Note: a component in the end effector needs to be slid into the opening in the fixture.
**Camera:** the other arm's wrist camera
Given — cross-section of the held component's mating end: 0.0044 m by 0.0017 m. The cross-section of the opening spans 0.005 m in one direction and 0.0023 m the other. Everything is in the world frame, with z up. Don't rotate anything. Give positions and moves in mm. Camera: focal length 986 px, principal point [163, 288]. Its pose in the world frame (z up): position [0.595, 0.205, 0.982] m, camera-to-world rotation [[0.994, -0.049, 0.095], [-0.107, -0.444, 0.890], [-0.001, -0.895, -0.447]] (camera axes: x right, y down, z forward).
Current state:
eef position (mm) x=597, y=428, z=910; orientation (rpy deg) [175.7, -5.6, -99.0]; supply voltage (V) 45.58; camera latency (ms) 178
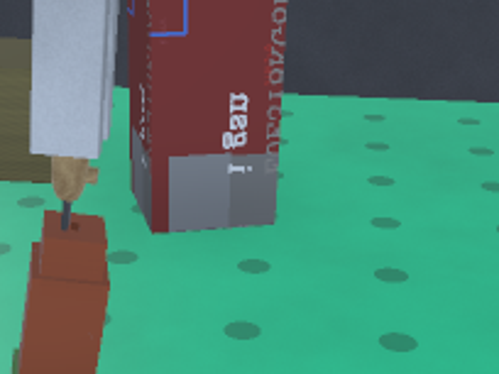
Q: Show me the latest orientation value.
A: [175.7, -5.6, -99.0]

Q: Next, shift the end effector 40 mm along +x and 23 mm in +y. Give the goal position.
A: x=637, y=451, z=910
